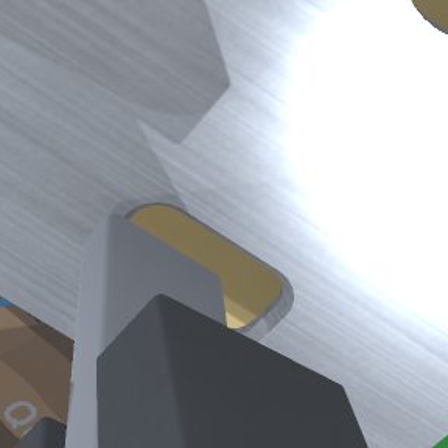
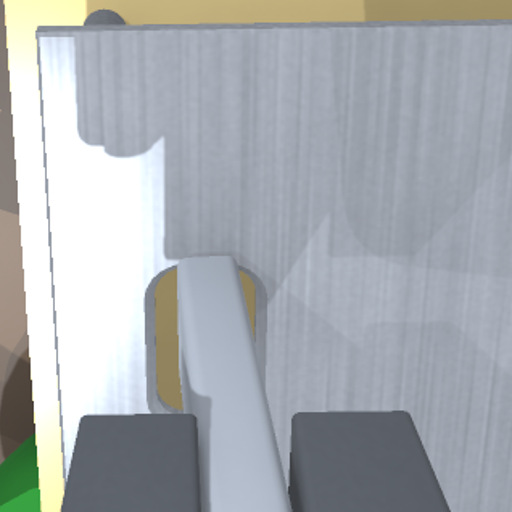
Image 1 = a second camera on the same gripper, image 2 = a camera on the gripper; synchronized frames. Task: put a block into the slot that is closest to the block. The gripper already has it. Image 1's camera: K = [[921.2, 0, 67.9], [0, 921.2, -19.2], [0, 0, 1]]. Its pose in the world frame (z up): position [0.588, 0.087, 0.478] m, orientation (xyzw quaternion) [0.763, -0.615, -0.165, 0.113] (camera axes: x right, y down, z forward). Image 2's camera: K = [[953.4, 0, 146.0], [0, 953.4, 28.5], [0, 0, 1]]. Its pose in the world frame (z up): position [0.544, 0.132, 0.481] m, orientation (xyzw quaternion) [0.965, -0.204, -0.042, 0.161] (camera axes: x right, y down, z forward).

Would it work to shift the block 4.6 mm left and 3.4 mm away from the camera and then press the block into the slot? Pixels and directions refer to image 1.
Not yet. That move goes the wrong way. Swing the block's back end 2° left, pivoting on its leading end. Move the block 4.6 mm right and 3.4 mm away from the camera. Then guide it straight in.

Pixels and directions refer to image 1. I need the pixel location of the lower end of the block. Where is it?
[152, 263]

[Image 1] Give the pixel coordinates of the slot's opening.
[194, 278]

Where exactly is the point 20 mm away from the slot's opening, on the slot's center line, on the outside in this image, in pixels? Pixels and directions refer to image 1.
[198, 428]

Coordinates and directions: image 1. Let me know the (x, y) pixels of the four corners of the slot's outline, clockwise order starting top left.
[151, 200], [296, 292], [235, 351], [94, 264]

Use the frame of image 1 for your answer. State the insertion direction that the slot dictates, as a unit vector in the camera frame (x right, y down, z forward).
[0.11, -0.38, 0.92]

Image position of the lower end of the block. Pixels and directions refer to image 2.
[207, 317]

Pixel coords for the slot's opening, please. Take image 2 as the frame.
[205, 350]

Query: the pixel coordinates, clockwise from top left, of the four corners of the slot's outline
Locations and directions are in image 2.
[154, 273], [257, 272], [254, 423], [157, 424]

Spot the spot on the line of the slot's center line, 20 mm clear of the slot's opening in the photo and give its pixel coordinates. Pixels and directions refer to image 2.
[215, 499]

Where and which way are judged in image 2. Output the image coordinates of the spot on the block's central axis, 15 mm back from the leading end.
[224, 423]

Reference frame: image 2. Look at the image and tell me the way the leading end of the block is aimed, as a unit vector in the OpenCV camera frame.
[-0.04, -0.34, 0.94]

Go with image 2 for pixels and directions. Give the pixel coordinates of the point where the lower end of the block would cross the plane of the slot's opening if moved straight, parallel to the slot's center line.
[206, 305]

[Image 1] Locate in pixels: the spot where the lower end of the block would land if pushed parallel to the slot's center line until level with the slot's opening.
[152, 251]
